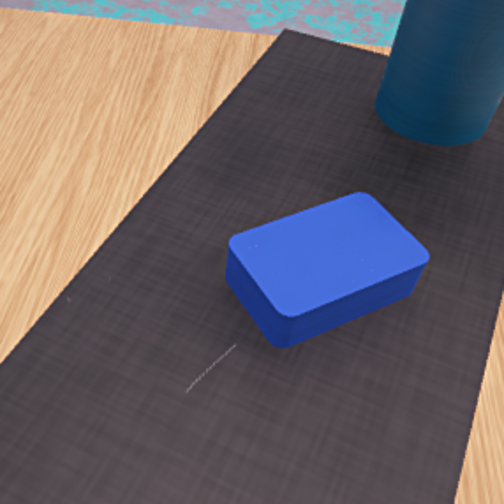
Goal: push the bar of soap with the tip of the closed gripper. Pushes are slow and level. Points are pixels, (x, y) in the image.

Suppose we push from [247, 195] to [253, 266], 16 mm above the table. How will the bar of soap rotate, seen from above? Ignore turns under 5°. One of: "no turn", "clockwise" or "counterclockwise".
counterclockwise
